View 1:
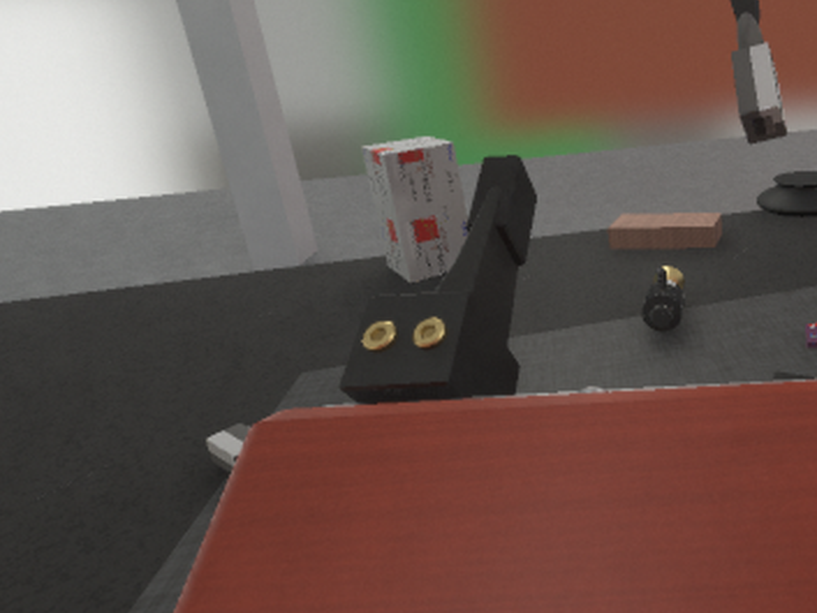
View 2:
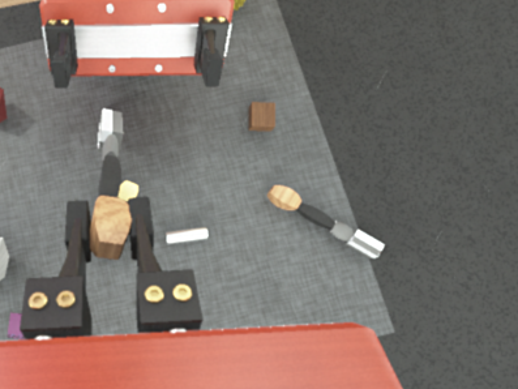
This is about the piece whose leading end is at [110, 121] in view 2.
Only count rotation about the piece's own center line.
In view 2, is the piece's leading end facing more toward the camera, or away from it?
Away

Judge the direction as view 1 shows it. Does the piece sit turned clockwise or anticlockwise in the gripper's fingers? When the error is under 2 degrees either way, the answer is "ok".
Anticlockwise

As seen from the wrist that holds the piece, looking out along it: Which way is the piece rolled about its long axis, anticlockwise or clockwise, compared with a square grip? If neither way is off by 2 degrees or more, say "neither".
Clockwise

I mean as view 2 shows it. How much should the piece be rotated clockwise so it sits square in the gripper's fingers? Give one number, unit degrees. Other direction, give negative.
-13.8
